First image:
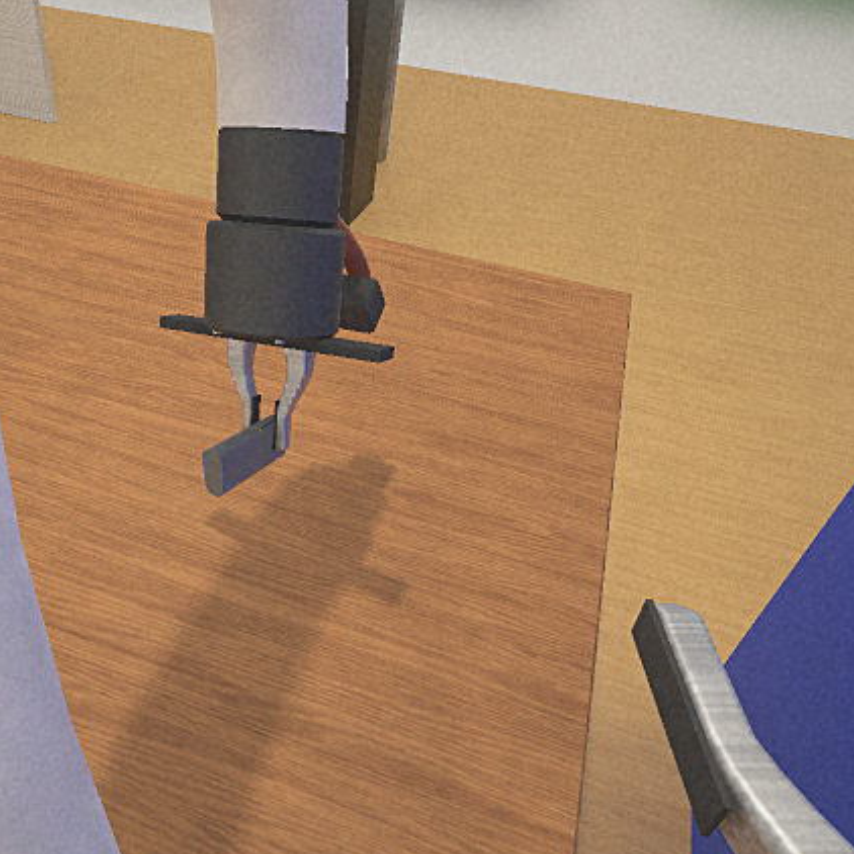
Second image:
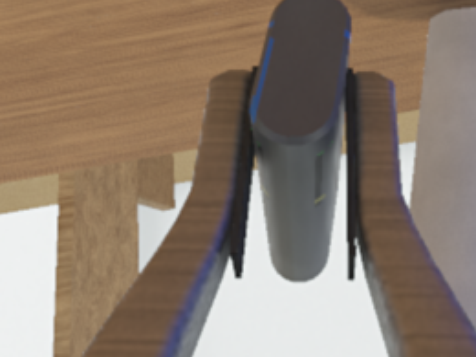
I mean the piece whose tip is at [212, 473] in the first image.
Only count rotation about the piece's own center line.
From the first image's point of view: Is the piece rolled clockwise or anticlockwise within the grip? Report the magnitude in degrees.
anticlockwise, 8°

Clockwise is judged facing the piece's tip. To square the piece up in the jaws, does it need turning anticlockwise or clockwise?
clockwise

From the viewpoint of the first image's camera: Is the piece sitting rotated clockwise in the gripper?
no
